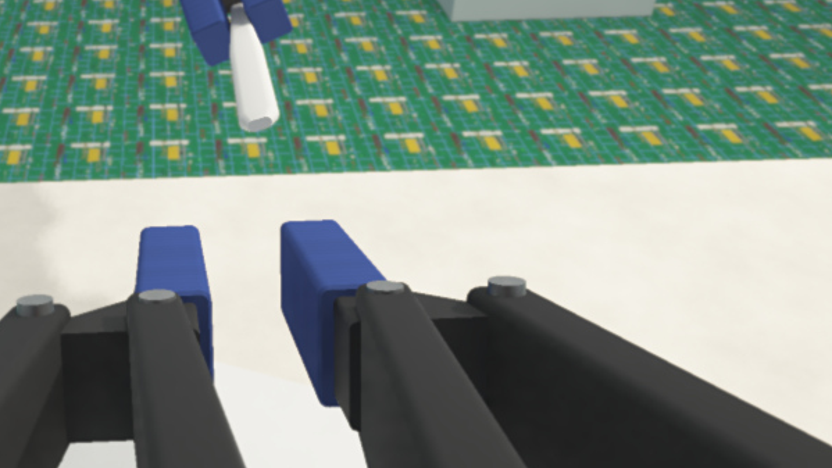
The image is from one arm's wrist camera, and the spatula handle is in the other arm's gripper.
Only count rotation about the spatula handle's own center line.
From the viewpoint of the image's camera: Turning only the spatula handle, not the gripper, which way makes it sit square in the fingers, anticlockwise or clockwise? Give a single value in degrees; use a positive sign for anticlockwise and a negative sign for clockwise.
6
